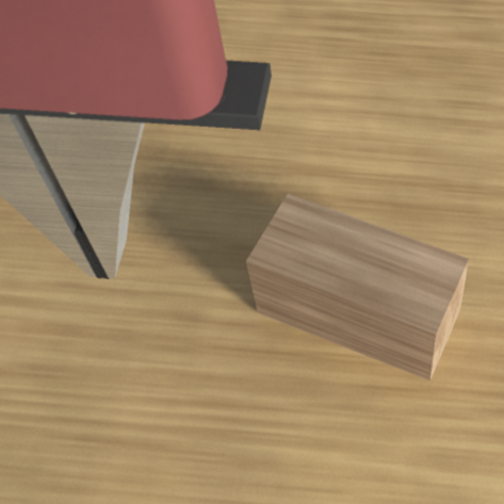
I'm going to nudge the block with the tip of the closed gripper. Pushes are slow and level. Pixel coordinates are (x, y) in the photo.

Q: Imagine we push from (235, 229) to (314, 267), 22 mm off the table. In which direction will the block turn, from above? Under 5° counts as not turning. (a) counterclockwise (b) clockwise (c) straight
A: c
